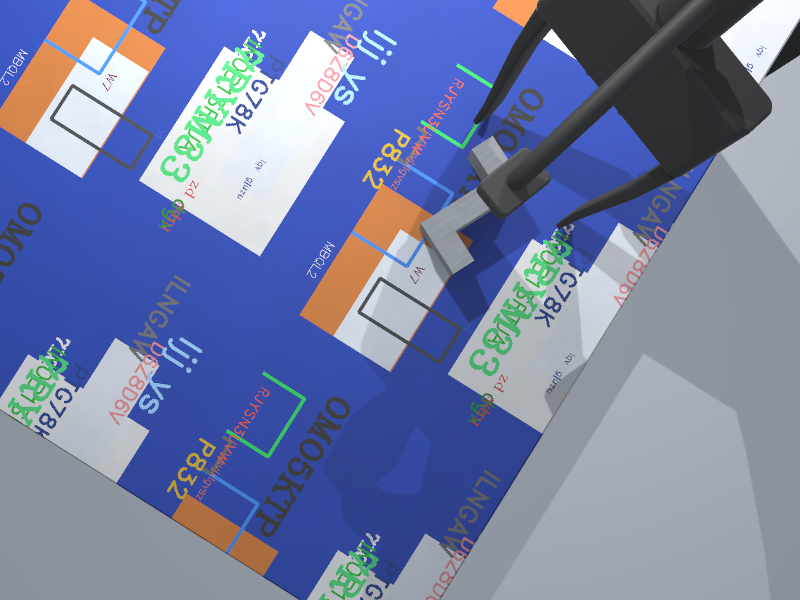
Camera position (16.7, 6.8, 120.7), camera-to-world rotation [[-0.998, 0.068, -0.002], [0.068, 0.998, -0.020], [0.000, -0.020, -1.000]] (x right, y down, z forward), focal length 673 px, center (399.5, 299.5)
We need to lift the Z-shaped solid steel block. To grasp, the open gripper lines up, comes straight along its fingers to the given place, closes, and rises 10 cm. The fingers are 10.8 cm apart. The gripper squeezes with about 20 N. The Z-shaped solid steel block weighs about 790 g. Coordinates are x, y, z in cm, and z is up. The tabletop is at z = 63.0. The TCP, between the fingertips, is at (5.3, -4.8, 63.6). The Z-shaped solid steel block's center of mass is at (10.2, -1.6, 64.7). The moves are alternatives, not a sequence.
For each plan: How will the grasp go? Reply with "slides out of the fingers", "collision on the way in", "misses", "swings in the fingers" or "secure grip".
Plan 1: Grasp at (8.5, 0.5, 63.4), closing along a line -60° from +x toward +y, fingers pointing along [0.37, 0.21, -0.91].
collision on the way in
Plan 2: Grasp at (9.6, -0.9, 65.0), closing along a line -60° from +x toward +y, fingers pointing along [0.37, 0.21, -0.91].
secure grip
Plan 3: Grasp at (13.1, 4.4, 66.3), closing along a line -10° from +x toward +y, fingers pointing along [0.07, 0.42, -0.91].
slides out of the fingers
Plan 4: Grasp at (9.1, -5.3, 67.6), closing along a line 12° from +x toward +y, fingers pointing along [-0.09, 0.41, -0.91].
misses
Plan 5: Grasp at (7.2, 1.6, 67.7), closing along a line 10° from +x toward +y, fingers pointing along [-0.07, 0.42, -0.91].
misses
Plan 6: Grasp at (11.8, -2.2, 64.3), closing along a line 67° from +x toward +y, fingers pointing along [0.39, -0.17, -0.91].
collision on the way in
